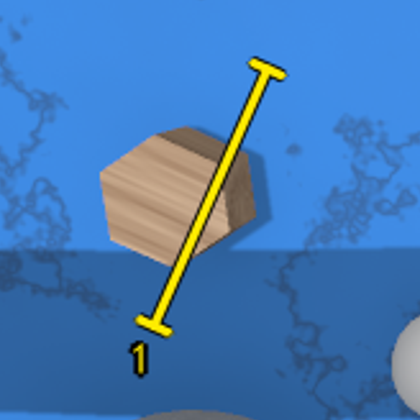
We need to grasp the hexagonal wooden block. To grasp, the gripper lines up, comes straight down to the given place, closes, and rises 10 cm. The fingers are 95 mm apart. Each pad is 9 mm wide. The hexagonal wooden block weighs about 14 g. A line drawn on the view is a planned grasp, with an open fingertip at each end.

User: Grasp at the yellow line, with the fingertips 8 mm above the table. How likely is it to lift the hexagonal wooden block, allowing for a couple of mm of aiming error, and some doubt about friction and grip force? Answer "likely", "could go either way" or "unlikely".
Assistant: likely
